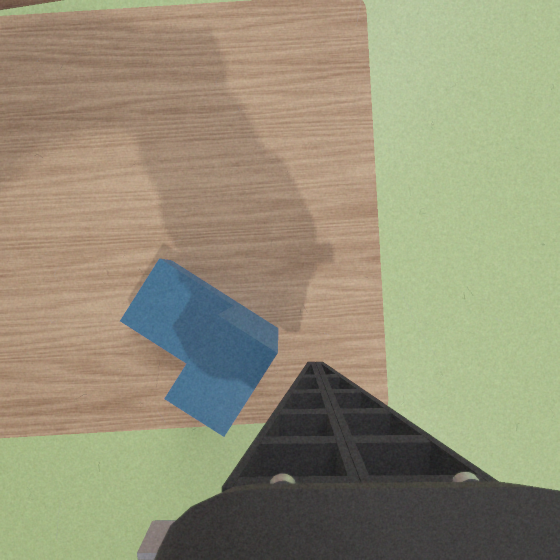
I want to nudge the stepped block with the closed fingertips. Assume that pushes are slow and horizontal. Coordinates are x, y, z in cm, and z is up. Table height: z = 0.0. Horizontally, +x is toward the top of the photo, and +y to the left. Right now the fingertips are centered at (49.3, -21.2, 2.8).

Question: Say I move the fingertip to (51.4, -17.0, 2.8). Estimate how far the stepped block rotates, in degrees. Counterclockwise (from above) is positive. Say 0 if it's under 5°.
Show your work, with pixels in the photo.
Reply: The push goes from (315, 373) to (232, 333).
In the photo, it goes mostly left.
The center of mass is at (213, 339). Projected to the push's height, it's at (207, 345).
The push's line passes above the center of mass.
Pushing left, above the center of mass, turns it counterclockwise.
Answer: 24
